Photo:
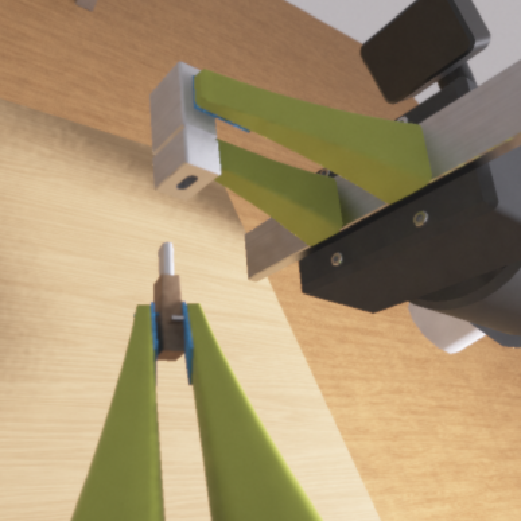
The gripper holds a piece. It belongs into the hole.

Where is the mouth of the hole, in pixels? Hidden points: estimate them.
[186, 182]
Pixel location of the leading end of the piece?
[164, 247]
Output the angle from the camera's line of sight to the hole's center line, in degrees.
57°
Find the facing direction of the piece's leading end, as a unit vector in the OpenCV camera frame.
[-0.02, -0.95, 0.31]
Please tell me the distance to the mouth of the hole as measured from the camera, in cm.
16.1 cm
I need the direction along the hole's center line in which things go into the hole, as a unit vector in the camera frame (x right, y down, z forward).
[-0.03, -0.95, 0.32]
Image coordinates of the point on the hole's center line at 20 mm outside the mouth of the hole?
[191, 247]
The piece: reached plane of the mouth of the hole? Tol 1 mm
No
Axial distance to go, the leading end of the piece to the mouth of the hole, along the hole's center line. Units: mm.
19.2 mm
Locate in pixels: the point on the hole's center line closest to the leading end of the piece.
[191, 244]
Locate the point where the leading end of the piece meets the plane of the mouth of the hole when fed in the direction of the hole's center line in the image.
[161, 185]
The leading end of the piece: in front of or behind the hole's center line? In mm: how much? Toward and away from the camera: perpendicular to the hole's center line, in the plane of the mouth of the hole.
Behind, 0.2 mm
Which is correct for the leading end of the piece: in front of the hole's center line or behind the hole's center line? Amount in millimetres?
Behind, 0.2 mm
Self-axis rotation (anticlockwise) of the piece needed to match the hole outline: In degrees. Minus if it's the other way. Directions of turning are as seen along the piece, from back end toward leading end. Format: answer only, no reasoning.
-18
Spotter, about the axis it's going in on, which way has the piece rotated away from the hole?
Counterclockwise
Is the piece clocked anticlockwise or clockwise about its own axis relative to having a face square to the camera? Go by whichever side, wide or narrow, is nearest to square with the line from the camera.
Clockwise
